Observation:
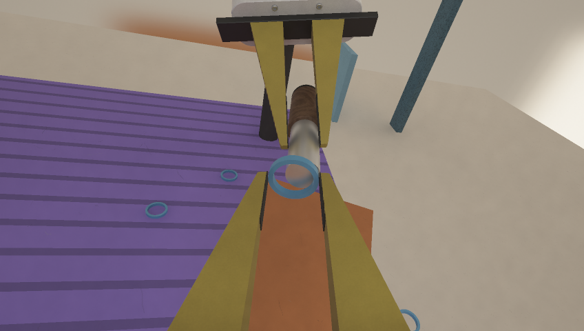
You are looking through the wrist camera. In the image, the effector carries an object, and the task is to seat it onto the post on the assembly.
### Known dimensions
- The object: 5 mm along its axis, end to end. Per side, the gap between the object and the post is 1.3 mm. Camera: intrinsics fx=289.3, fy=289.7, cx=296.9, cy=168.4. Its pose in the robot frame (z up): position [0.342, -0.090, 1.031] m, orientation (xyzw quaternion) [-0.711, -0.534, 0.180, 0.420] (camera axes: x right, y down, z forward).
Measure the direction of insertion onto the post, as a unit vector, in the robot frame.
[-0.91, 0.41, 0.02]
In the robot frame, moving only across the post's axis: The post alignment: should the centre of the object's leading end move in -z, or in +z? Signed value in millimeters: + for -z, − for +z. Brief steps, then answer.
Move right ≈ 5.4 mm, along [0.41, 0.90, 0.14]
Move away from the camera ≈ 1.7 mm, along [0.04, 0.14, -0.99]
z: 5.4 × 0.14 + 1.7 × -0.99 = -0.9 mm
Answer: 0.9
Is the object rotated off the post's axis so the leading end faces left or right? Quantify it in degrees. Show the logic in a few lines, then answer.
Leading end at [294, 175]
10 mm back along its center line: [292, 186]
If it were straight, that would be at [293, 186]
The difference has a component of 0.8 px left
At about 1.71 px/mm, that's 0.8 / 1.71 = 0.5 mm
Its rear end leans asin(0.5 / 10) = 3° that way, so its leading end points right
Answer: right, 3°
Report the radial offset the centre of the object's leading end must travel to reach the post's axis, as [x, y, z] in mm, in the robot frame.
[2.3, 5.1, -0.9]
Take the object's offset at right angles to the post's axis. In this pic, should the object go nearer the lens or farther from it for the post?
Farther
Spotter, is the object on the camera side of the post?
Yes
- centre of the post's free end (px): [302, 174]
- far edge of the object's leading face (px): [293, 193]
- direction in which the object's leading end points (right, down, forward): [0.09, -0.61, 0.79]
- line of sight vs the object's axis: 39°
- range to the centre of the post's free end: 18.0 cm
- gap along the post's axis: 3.2 mm
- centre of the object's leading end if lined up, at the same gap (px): [302, 178]
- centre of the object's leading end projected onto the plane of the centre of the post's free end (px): [294, 172]
